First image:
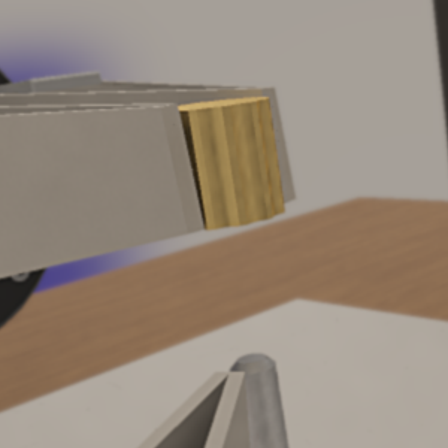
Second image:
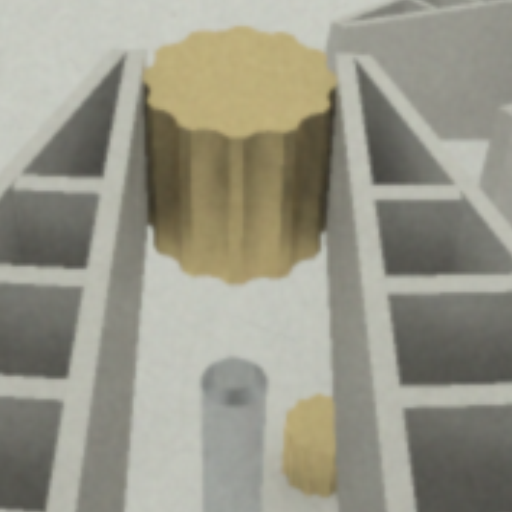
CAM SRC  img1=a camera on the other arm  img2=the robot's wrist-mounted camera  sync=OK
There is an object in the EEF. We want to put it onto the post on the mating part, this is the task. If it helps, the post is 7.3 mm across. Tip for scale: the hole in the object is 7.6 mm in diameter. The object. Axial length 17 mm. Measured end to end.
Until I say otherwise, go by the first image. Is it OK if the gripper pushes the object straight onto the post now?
Yes. It's lined up and straight, so slide it straight on.
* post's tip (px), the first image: (251, 358)
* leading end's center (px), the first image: (228, 217)
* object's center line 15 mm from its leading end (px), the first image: (212, 117)
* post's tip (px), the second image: (234, 373)
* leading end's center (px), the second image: (238, 222)
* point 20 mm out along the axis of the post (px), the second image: (236, 240)
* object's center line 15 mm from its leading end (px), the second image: (239, 96)
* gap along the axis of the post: 22 mm
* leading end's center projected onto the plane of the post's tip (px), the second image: (235, 373)
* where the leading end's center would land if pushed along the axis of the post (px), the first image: (250, 358)

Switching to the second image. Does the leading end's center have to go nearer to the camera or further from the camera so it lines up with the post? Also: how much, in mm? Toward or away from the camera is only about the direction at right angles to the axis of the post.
0 mm
